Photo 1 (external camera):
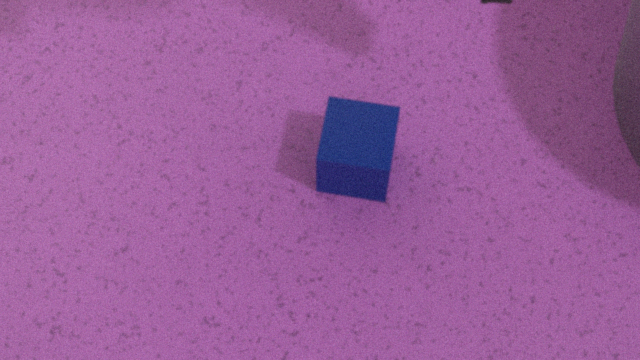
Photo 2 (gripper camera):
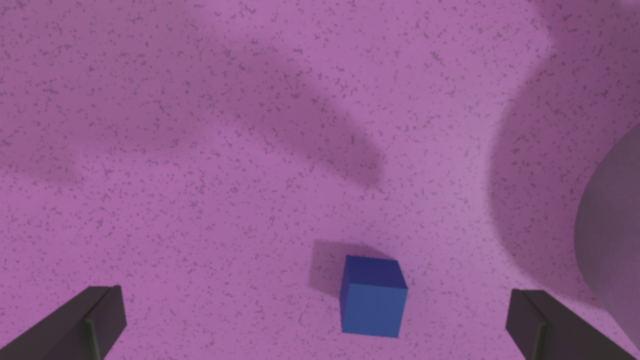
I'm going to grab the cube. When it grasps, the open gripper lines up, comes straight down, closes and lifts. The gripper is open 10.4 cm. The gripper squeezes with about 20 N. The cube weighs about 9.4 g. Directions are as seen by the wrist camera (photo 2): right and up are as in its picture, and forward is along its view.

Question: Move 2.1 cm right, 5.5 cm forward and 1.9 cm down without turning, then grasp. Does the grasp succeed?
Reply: Yes
